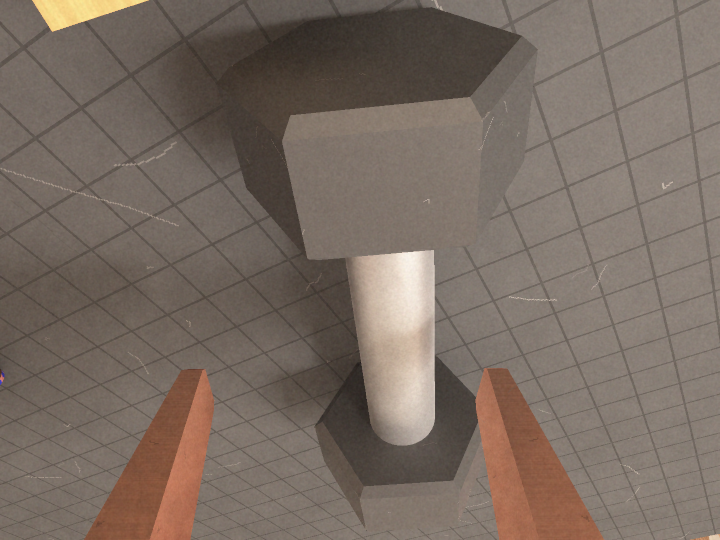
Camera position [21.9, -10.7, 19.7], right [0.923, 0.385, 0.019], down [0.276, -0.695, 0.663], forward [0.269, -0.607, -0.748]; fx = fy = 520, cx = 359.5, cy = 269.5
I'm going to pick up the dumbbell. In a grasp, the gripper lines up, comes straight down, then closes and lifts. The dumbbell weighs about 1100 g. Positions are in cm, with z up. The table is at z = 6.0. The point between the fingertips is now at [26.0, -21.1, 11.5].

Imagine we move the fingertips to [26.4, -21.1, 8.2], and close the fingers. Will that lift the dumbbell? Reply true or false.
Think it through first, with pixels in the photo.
Open fingertips: [243, 298] and [469, 298]
Their height above the table: 2.2 cm
Way in: clear.
The fingers overlap it by 1.9 cm from their tips.
Width at the pads: 2.5 cm
Once gripped, the pads press on it about 5° from head-on.
Weight: about 1100 g
Center of mass: [394, 324], 0.5 cm horizontally from the middle of where it's gripped
The pads can hold that.
Answer: true

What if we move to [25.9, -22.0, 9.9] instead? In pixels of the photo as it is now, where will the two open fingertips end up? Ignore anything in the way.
[210, 355] and [450, 354]

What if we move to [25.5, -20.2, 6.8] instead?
[229, 241] and [452, 241]

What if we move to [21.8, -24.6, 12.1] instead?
[21, 441] and [282, 439]

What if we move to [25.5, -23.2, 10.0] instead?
[187, 379] and [418, 378]

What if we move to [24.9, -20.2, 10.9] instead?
[176, 336] and [455, 335]
